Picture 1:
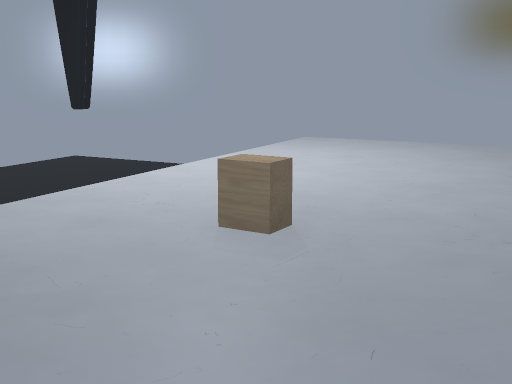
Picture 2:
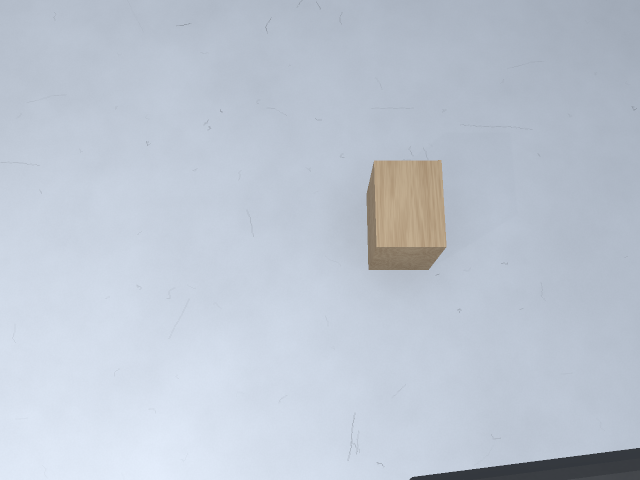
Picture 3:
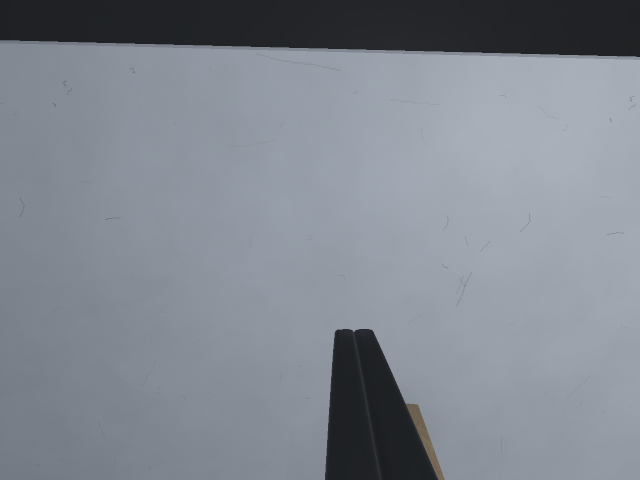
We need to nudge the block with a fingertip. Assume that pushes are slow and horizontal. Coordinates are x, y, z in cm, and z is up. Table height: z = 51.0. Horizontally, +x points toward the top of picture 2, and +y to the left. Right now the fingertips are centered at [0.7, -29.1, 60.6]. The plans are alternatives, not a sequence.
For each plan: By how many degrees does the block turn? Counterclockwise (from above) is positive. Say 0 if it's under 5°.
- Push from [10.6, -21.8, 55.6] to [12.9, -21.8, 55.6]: -11
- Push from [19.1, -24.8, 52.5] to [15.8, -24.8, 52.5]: -14
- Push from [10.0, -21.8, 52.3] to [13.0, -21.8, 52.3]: -15
